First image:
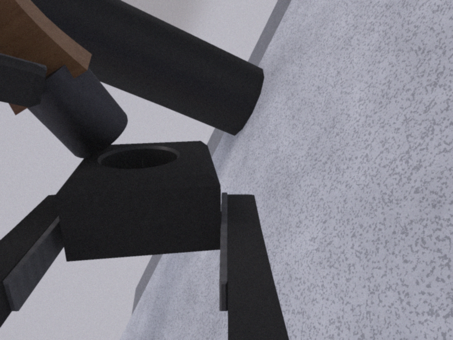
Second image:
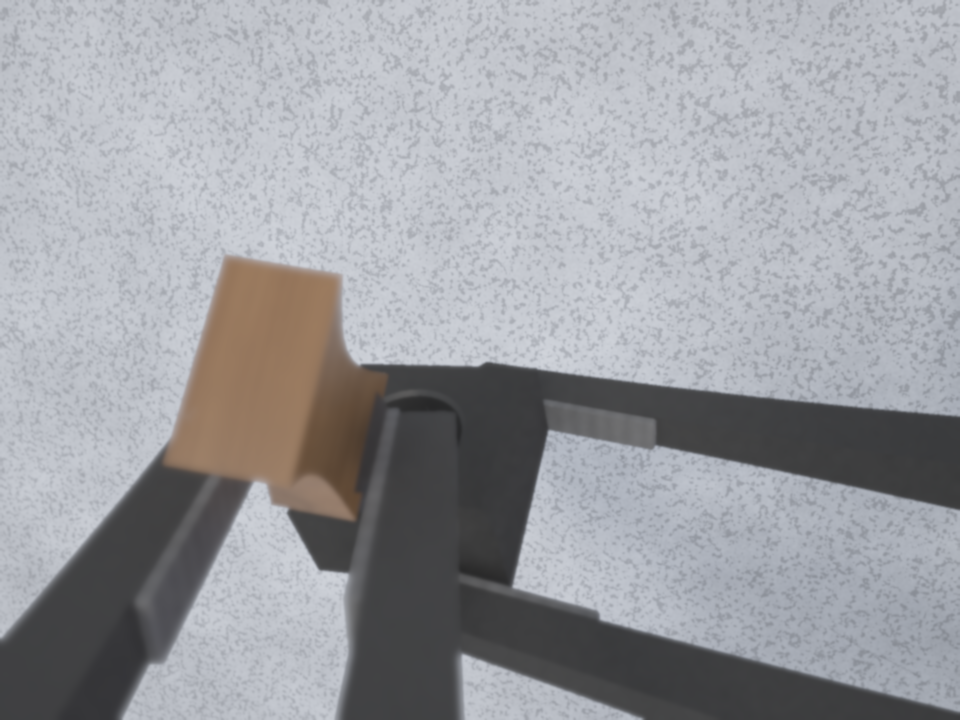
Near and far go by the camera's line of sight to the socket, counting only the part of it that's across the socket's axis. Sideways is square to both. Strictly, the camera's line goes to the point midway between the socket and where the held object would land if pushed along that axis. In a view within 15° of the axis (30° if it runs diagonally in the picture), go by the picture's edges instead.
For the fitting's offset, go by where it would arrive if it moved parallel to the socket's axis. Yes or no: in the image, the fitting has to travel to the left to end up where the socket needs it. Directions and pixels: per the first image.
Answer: No

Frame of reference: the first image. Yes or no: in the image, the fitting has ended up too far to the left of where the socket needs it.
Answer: Yes

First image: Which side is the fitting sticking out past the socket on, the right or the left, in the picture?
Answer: left

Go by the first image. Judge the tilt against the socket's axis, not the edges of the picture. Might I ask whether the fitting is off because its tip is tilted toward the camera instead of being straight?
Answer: No

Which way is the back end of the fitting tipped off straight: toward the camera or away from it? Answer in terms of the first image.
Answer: The back end is tipped toward the camera.

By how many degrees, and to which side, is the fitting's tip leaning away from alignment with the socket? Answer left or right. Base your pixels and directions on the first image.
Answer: 32 degrees, right

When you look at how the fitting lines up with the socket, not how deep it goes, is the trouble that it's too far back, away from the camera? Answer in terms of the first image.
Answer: Yes

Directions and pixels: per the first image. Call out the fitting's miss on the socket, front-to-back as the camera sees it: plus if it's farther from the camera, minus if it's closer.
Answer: +5.0 mm
